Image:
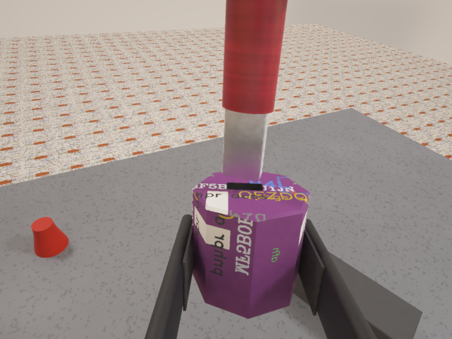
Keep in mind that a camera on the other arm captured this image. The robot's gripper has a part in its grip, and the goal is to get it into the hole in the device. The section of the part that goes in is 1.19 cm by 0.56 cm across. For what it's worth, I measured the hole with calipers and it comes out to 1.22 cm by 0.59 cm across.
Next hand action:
Tilt the part's rear end 8 degrees to the far side, pivoting on its tip. Turn it 16 degrees counterclockwise, as seen from its rear end. Move the part 1 mm right and 3 mm to the far side. Then push it straight in.
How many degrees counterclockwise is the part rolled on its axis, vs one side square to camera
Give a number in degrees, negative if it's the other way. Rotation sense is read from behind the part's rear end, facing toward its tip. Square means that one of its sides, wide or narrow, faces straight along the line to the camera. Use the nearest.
-11
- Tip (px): (241, 174)
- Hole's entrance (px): (244, 186)
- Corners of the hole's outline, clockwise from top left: (226, 182), (261, 183), (263, 190), (226, 189)
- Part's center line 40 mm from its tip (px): (253, 35)
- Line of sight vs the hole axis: 66 degrees
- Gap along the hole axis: 5 mm
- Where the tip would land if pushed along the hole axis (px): (241, 190)
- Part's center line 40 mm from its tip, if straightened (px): (250, 35)
